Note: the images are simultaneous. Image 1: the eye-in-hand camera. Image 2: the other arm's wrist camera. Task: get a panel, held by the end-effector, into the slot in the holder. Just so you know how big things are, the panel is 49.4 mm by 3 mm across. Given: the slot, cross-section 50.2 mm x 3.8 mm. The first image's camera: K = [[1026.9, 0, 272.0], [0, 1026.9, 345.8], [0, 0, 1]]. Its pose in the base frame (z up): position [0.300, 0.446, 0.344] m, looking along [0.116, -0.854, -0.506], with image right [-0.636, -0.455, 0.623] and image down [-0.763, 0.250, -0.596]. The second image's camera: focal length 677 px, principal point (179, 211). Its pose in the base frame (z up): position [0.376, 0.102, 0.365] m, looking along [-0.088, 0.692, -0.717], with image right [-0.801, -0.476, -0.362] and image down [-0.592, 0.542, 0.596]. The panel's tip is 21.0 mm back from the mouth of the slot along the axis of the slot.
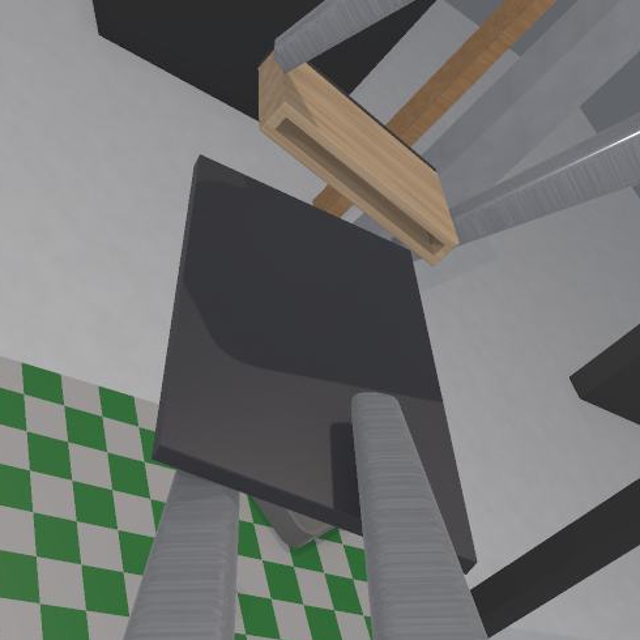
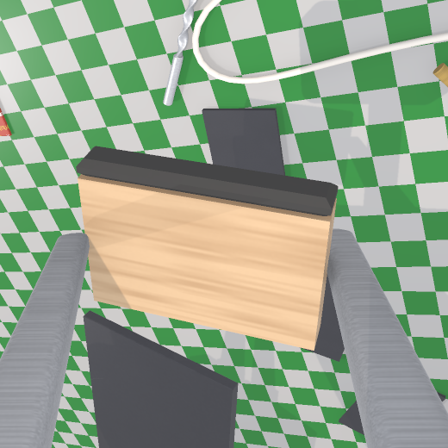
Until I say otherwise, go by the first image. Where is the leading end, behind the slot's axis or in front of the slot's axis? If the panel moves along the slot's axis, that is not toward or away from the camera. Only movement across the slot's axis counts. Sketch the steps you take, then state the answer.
The first image: leading end at (305, 208), slot at (363, 189)
The second image: leading end at (156, 347), slot at (204, 313)
Let g be the gap along the axis, d the offset away from the first image's camera, and s the offset to the right in the first image
s ≈ -13.1 mm
In the first image it looks 1.5 mm out along the axis: 0.47 g + 0.88 d + 0.05 s = 1.5
In the second image it looks 9.1 mm out along the axis: 0.72 g - 0.26 d + 0.64 s = 9.1
Solving: g = 21.1 mm, d = -8.8 mm
=> In front
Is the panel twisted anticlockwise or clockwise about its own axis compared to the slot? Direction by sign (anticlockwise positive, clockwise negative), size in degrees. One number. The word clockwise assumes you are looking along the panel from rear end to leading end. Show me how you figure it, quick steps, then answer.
Across its leading end, its midline runs from (196, 159) to (406, 255)
Matched to the slot, that would run from (212, 136) to (389, 275)
So it's rolled about 14° anticlockwise
=> 14
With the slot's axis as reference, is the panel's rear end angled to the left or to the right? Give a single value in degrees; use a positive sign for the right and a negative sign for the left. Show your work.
Leading end at (305, 208)
50 mm back along its center line: (312, 348)
If it were straight, that would be at (317, 352)
The difference has a component of 4.4 px to the left
At about 5.92 px/mm, that's 4.4 / 5.92 = 0.7 mm
Its rear end leans asin(0.7 / 50) = 1° that way, so its leading end points to the right
=> -1
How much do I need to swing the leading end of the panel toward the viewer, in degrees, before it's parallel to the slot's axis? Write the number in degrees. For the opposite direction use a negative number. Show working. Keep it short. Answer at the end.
If it were straight, the panel would be seen about 29° from end-on
It's seen about 28° from end-on
Its rear end leans 29 - 28 = 1° toward the viewer, so its leading end points away from the viewer
=> 1
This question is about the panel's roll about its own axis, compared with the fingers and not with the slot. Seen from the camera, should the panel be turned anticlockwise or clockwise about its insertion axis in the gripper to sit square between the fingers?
Anticlockwise
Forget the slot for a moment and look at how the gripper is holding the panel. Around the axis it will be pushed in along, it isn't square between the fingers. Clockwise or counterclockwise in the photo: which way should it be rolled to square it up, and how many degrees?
counterclockwise, 29 degrees
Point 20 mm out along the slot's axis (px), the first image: (371, 233)
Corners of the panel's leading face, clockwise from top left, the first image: (199, 153), (410, 249), (403, 260), (193, 165)
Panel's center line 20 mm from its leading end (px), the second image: (158, 395)
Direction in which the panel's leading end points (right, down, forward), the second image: [0.00, -0.81, -0.58]
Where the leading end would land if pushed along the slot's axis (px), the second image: (152, 289)
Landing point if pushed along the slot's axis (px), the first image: (301, 163)
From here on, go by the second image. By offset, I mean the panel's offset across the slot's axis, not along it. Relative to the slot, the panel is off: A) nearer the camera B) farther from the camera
B
